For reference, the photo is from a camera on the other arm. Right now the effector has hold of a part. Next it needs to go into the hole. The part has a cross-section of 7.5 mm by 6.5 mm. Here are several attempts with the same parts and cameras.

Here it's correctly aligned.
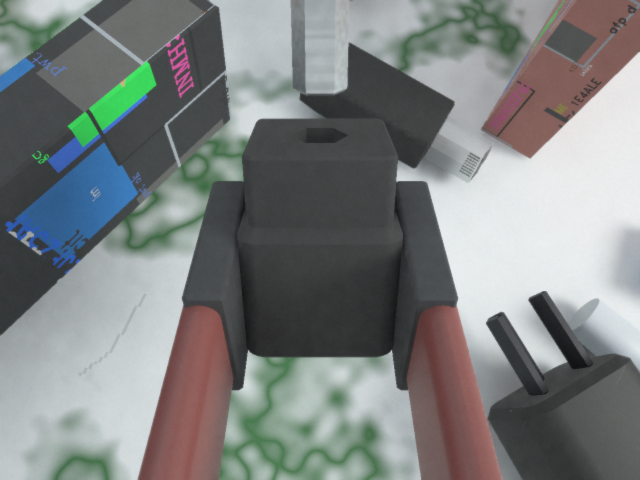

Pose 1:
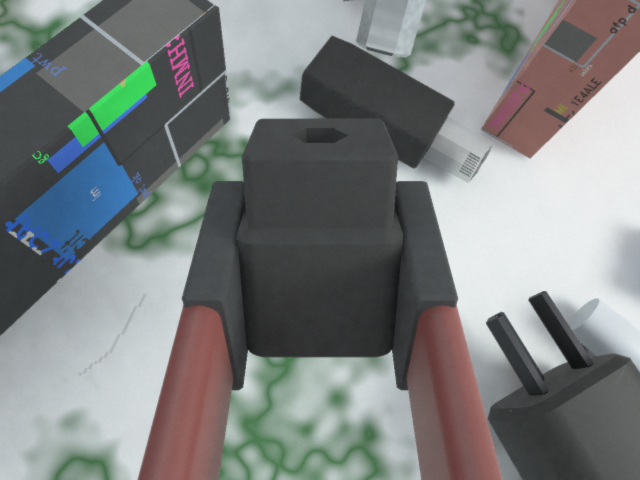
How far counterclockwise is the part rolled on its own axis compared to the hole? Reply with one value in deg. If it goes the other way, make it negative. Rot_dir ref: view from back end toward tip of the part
-14
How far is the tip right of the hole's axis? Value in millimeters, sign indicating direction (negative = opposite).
8.2
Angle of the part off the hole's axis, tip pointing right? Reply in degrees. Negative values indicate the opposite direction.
-12
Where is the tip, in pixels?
[382, 51]
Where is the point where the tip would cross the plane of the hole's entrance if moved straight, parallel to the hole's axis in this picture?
[377, 135]
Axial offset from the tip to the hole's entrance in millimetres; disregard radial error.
11.4 mm

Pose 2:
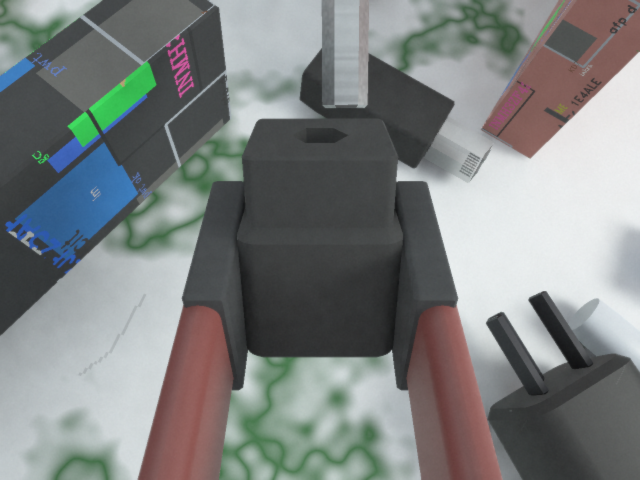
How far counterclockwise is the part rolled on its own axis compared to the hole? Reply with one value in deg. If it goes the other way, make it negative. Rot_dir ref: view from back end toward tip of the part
1
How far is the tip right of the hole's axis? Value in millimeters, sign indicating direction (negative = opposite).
3.8
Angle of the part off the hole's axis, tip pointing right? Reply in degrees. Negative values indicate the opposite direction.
1
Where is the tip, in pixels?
[344, 107]
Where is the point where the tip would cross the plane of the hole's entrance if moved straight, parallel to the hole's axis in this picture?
[344, 112]
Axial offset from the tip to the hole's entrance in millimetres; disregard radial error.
0.8 mm

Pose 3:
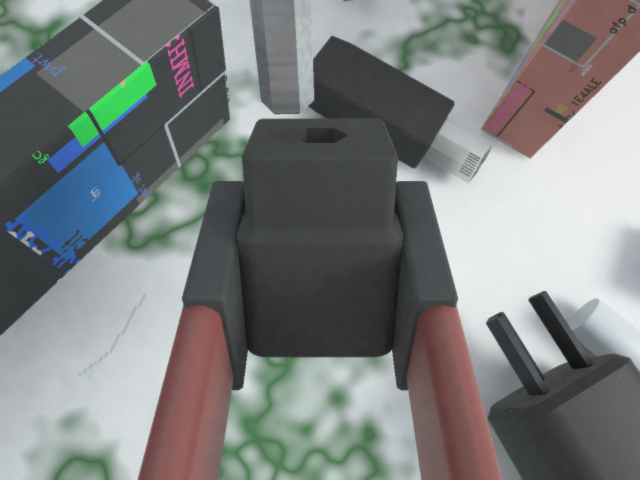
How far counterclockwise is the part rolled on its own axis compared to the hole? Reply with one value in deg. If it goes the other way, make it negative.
0
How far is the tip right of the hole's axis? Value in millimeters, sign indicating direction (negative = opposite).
-4.5
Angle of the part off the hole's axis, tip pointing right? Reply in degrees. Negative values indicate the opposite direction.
2
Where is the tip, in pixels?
[287, 103]
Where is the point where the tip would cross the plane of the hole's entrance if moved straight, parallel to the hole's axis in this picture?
[288, 133]
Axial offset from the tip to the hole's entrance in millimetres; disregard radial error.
4.3 mm

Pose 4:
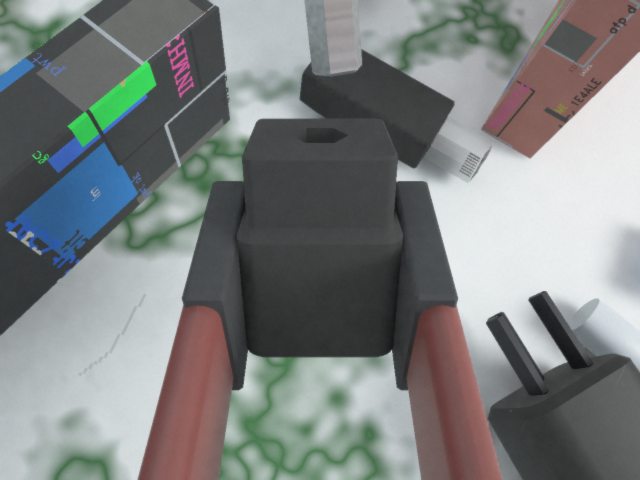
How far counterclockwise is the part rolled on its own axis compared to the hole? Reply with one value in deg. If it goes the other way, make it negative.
13
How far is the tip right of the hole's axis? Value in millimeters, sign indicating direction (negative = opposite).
2.5
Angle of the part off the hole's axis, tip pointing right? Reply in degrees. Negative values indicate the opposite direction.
6
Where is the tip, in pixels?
[337, 71]
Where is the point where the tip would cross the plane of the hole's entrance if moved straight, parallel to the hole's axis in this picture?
[336, 126]
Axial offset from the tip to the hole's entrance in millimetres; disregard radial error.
7.9 mm

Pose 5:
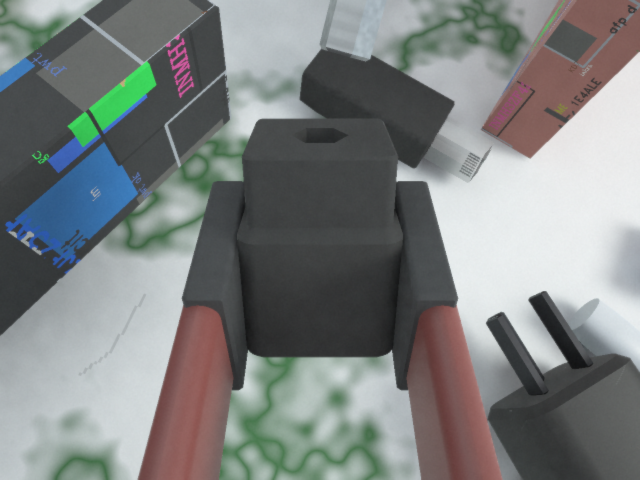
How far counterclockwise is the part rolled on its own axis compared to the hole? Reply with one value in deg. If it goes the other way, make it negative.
-17
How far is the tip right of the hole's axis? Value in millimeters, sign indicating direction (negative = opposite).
3.2
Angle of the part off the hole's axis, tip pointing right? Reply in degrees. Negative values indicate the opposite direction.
-15
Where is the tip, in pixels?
[343, 55]
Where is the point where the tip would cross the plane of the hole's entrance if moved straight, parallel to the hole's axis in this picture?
[341, 129]
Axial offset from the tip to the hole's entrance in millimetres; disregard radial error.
10.5 mm

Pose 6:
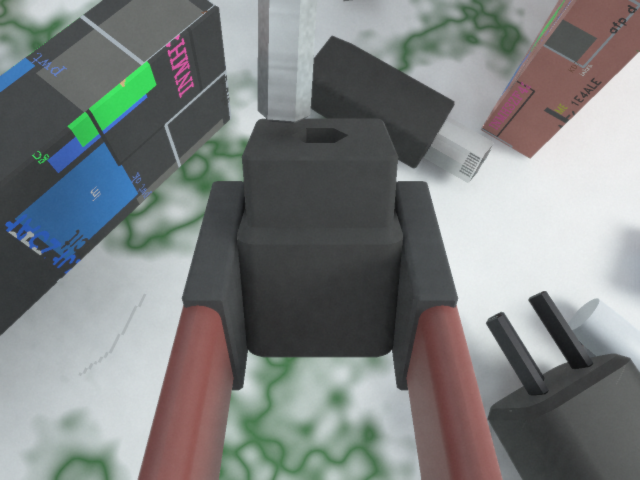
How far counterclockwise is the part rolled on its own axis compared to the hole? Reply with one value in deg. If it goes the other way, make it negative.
-2
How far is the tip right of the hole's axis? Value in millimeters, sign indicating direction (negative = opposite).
-5.1
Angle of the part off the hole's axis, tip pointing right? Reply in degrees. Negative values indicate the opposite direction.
-4
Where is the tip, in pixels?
[283, 116]
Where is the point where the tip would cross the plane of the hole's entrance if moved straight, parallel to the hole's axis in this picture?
[284, 134]
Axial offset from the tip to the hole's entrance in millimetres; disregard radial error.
2.6 mm
